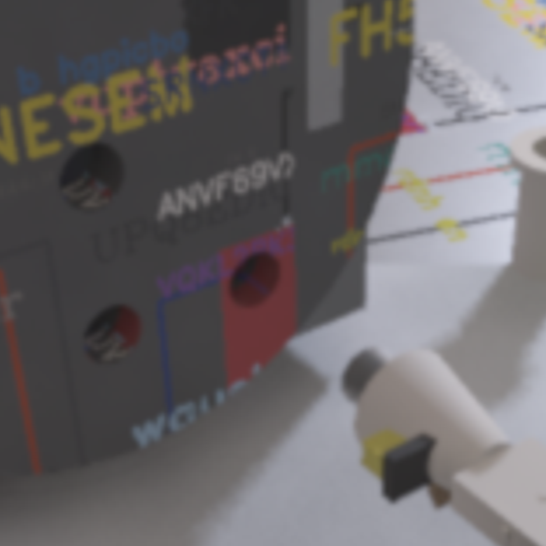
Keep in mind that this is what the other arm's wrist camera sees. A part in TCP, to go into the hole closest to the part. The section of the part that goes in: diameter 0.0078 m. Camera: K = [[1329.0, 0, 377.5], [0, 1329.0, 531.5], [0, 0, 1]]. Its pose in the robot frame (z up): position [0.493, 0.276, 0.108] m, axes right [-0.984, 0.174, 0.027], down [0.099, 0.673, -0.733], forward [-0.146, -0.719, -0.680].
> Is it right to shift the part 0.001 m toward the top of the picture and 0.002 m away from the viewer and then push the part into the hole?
Not yet. That move goes the wrong way. Move the part 0.001 m toward the top of the picture and 0.002 m toward the viewer. Then guide it straight in.
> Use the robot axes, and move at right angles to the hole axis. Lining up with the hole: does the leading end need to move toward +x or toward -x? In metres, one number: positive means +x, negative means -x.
0.000
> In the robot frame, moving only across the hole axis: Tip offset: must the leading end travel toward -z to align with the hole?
No
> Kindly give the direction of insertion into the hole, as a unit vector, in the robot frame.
[0.48, -0.88, 0.00]
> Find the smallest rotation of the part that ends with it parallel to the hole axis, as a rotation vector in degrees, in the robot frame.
[0, 0, 0]
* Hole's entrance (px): (255, 279)
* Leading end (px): (363, 373)
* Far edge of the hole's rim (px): (272, 293)
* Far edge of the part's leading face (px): (378, 385)
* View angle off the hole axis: 45.1 deg
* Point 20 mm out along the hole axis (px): (346, 349)
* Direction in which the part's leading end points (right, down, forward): [-0.62, -0.54, 0.56]
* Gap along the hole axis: 0.023 m
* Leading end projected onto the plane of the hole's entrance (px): (258, 292)
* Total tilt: 0.0 deg
